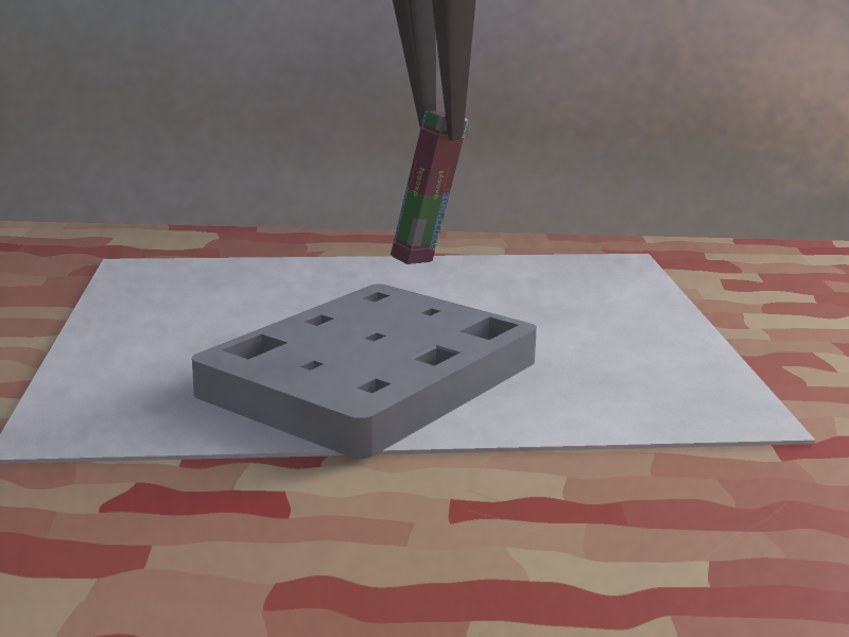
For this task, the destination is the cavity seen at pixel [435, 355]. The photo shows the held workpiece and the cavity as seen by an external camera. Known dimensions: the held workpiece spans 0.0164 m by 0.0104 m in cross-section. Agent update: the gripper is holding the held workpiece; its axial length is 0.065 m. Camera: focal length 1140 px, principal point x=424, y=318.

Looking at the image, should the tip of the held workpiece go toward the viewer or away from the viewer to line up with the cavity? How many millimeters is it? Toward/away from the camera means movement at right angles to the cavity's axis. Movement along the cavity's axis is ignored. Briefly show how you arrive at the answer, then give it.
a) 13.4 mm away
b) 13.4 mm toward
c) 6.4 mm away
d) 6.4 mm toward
Tip at x=411, y=259, cavity at x=435, y=355
Gap along the axis ≈ 39.0 mm
Pushed straight in, it lands at x=410, y=343
Its miss has a component of 11.5 px away from the viewer
Scale that way ≈ 0.86 px/mm
Offset = 11.5 / 0.86 = 13.4 mm
Answer: b
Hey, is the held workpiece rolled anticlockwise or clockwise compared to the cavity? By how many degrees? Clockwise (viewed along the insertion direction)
6° clockwise
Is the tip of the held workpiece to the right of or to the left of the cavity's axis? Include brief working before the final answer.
Tip at x=411, y=259, cavity at x=435, y=355
Gap along the axis ≈ 39.0 mm
Pushed straight in, it lands at x=410, y=343
Its miss has a component of 25.6 px to the left
Scale that way ≈ 2.27 px/mm
Offset = 25.6 / 2.27 = 11.3 mm
Answer: Left
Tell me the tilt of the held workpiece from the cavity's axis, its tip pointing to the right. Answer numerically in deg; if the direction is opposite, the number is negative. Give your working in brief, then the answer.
Tip at x=411, y=259
50 mm back along its center line: x=438, y=148
If it were straight, that would be at x=412, y=145
The difference has a component of 26.1 px to the right
At about 2.39 px/mm, that's 26.1 / 2.39 = 10.9 mm
Its back end leans asin(10.9 / 50) = 13° that way, so its tip points to the left
Answer: -13
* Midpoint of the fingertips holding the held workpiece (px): x=442, y=137
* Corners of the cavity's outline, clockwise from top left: x=412, y=357, x=436, y=345, x=458, y=352, x=434, y=364
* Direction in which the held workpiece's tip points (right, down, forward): [-0.23, 0.91, 0.33]
